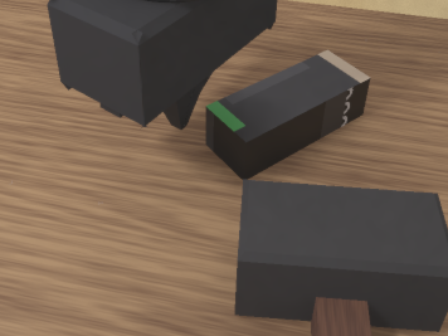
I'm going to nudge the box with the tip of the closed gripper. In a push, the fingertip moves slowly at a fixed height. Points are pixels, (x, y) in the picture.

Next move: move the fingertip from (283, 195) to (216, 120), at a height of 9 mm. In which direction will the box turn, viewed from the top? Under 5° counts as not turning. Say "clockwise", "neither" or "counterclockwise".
clockwise
